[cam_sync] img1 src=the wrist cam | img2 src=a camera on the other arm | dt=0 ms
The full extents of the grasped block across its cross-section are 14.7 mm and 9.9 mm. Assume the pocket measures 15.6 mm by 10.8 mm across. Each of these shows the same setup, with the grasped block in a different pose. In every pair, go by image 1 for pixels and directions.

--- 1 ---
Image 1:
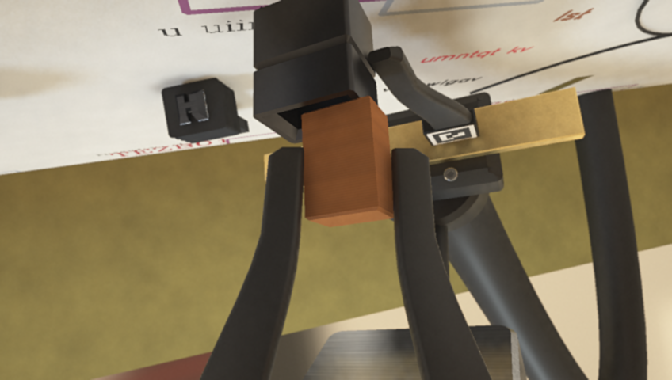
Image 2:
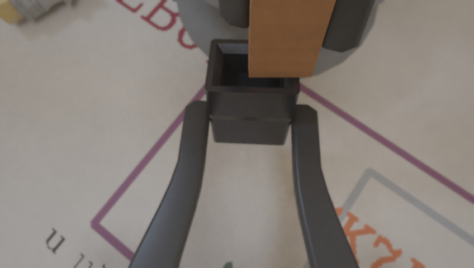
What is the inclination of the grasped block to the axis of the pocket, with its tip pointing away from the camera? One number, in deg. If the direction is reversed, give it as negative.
0
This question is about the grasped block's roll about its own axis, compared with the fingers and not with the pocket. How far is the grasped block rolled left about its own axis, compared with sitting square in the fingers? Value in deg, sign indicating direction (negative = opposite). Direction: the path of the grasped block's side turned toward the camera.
25
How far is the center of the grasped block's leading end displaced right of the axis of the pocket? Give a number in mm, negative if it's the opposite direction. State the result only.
5.5

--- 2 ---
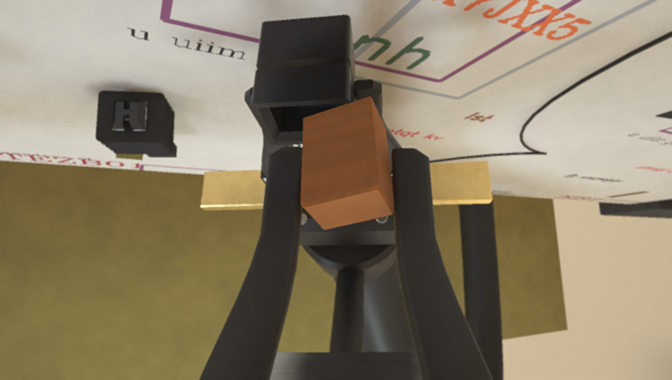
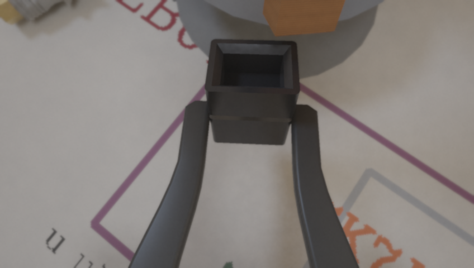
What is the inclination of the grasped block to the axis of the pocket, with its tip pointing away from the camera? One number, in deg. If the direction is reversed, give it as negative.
9
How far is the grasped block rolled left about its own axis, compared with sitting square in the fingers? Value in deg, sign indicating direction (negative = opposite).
22
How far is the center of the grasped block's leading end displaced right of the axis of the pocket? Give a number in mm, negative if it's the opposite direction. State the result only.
8.8

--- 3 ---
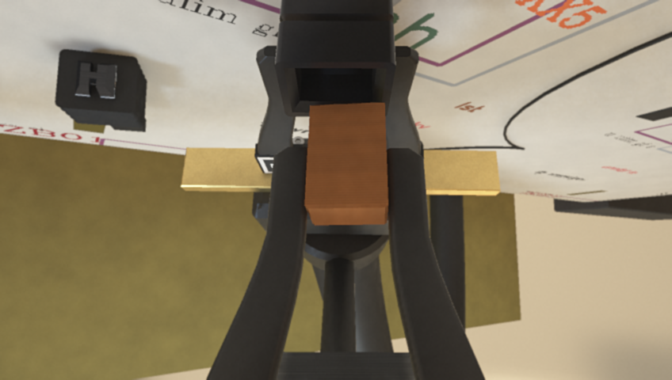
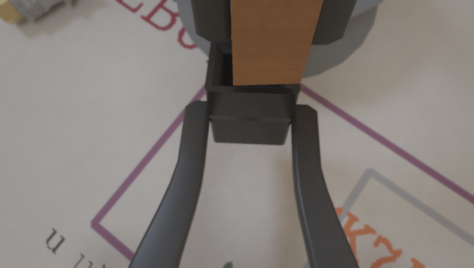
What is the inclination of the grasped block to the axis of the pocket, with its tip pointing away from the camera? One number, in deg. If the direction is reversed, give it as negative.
0
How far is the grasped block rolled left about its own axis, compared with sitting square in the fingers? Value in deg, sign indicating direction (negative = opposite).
5
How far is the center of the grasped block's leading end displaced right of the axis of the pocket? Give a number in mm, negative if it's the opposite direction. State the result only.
2.8

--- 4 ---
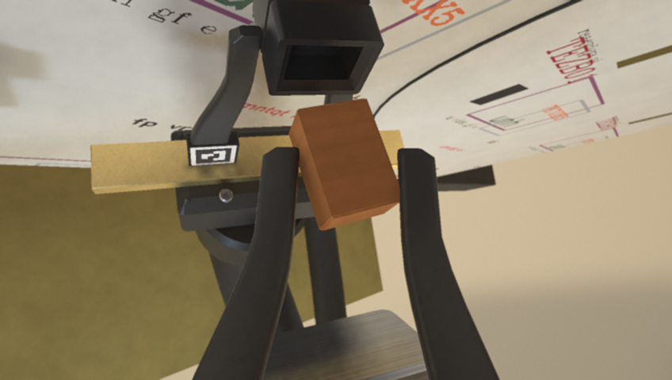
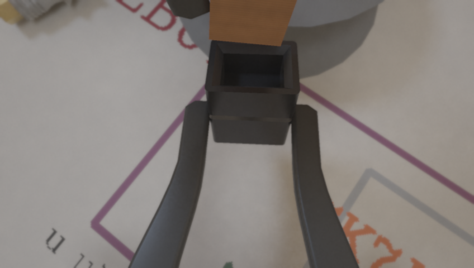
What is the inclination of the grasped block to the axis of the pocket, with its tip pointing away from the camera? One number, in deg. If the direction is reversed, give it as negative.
-8
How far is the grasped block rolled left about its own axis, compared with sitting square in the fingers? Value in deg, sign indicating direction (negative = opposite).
-17
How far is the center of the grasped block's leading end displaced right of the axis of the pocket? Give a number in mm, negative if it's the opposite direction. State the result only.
-2.0

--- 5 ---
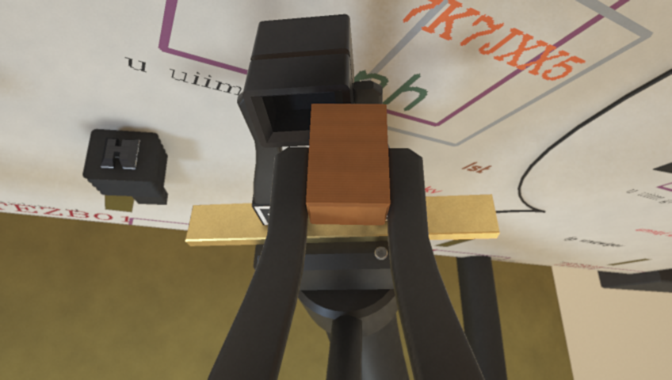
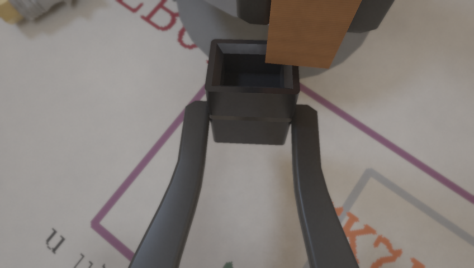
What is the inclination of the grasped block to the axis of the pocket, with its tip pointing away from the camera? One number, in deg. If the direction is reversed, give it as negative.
-10
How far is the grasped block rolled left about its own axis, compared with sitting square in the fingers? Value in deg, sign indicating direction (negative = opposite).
0
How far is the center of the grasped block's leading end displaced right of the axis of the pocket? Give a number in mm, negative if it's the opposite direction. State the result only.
10.0

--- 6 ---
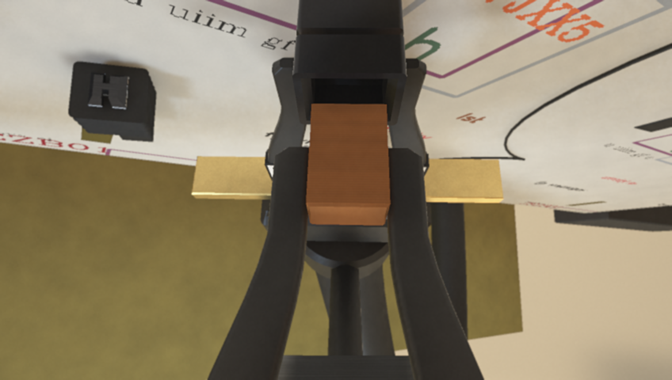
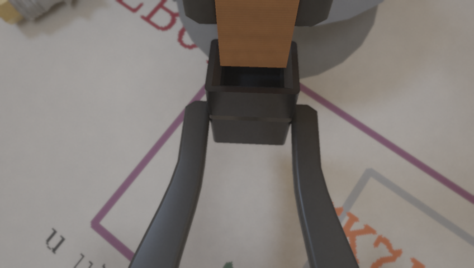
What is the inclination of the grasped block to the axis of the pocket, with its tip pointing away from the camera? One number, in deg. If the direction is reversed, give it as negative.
0
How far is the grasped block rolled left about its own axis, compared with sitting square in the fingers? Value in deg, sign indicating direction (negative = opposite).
0
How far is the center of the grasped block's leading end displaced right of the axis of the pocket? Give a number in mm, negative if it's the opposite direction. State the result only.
0.0
